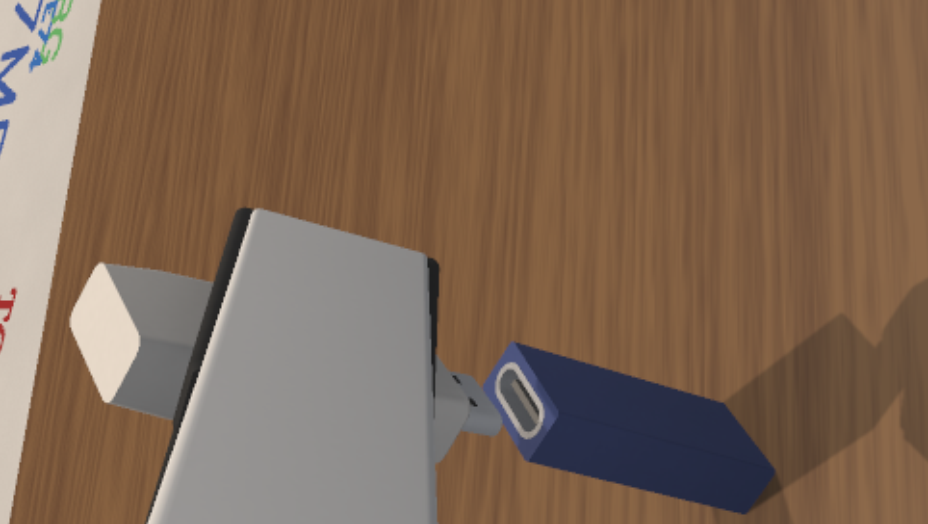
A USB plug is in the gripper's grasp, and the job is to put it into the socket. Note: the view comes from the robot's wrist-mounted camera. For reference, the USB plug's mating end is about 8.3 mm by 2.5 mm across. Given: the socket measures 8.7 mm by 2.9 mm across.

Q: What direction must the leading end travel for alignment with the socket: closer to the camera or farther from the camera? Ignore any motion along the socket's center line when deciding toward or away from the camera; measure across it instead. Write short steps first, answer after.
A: Leading end at [482, 405], socket at [519, 400]
Gap along the axis ≈ 6.3 mm
Pushed straight in, it lands at [530, 418]
Its miss has a component of 15.2 px closer to the camera
Scale that way ≈ 6.02 px/mm
Offset = 15.2 / 6.02 = 2.5 mm
So: farther
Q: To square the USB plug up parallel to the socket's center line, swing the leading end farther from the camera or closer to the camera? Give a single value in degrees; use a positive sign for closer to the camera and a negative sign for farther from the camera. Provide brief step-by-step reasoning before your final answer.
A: If it were straight, the USB plug would be seen about 53° from end-on
It's seen about 50° from end-on
Its tail end leans 53 - 50 = 3° closer to the camera, so its leading end points farther from the camera
So: +3
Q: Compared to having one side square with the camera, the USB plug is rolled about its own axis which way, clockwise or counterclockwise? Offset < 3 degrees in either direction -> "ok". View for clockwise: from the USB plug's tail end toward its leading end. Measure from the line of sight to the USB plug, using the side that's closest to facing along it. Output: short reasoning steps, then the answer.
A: Across its leading end, its midline runs from [476, 415] to [488, 395]
Square to the camera, that would run from [480, 418] to [484, 393]
So it's rolled about 31° clockwise
So: clockwise
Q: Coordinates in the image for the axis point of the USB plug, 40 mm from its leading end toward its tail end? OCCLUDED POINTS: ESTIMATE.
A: [132, 336]
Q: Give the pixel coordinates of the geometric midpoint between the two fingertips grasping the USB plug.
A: [306, 343]
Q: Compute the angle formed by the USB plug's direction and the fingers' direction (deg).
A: 62 degrees
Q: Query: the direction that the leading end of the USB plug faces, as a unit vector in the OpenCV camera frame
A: [0.76, 0.27, 0.59]
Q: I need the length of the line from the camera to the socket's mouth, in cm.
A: 17.8 cm
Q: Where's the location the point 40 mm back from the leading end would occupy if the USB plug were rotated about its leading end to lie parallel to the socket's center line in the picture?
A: [125, 312]
